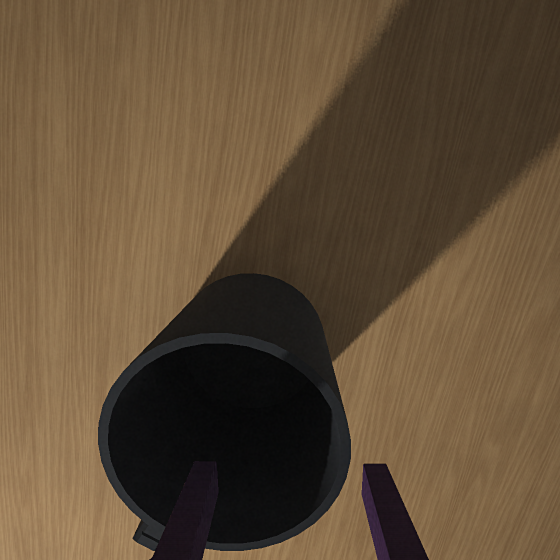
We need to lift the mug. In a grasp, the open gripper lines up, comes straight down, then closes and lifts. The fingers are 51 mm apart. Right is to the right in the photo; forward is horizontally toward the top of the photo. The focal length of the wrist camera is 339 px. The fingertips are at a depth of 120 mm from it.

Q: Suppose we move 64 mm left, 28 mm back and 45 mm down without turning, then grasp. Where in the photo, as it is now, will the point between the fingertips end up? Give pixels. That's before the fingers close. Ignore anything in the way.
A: [162, 451]

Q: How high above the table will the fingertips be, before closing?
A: 43 mm

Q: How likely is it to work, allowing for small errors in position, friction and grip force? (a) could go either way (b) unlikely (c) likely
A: b

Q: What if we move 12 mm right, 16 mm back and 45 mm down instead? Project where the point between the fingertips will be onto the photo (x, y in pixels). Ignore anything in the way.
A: [314, 433]

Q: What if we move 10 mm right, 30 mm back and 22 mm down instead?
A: [310, 497]

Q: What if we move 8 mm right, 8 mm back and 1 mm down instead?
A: [311, 494]
